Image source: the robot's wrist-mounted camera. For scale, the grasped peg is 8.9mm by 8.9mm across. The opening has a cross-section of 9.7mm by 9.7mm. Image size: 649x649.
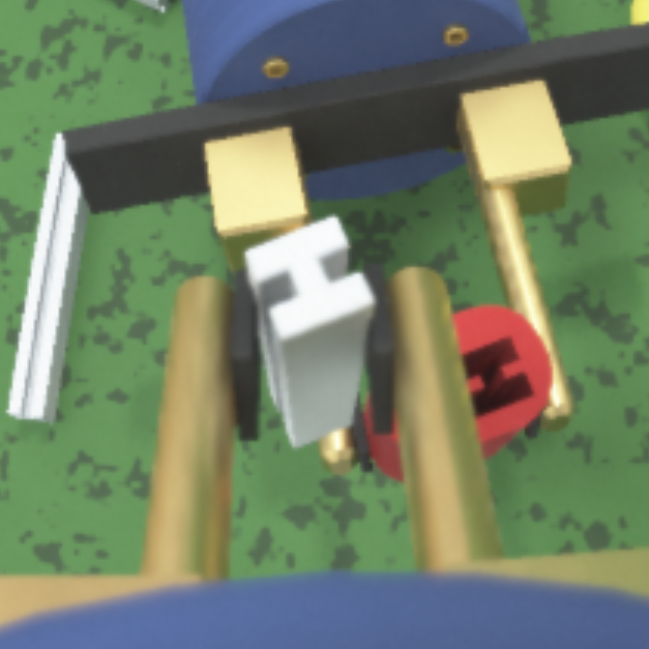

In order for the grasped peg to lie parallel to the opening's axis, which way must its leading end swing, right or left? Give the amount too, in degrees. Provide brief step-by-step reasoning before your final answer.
Leading end at (310, 409)
50 mm back along its center line: (309, 331)
If it were straight, that would be at (307, 335)
The difference has a component of 2.4 px right
At about 9.46 px/mm, that's 2.4 / 9.46 = 0.3 mm
Its tail end leans asin(0.3 / 50) = 0° that way
So: 0°
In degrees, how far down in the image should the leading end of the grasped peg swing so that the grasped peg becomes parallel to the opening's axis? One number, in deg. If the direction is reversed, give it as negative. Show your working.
Leading end at (310, 409)
50 mm back along its center line: (309, 331)
If it were straight, that would be at (307, 335)
The difference has a component of 4.5 px up in the image
At about 9.22 px/mm, that's 4.5 / 9.22 = 0.5 mm
Its tail end leans asin(0.5 / 50) = 1° that way, so its leading end points down in the image
So: -1
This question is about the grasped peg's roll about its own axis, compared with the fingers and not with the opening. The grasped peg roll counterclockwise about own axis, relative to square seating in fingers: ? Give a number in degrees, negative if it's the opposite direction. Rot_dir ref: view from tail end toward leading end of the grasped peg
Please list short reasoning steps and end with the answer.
Across its leading end, its midline runs from (282, 421) to (339, 398)
Square in the fingers, that would run from (280, 411) to (341, 408)
So it's rolled about 20° counterclockwise
So: +20
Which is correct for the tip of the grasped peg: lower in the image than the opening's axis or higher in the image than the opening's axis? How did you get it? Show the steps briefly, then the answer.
Leading end at (310, 409), opening at (492, 377)
Gap along the axis ≈ 1.8 mm
Pushed straight in, it lands at (310, 411)
Its miss has a component of 33.4 px down in the image
Scale that way ≈ 6.71 px/mm
Offset = 33.4 / 6.71 = 5.0 mm
So: Lower
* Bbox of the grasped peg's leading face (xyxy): [270, 373, 350, 446]
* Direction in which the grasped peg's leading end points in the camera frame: [0.00, 0.33, 0.94]
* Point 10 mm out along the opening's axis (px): (502, 364)
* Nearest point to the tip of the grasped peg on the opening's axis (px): (494, 374)
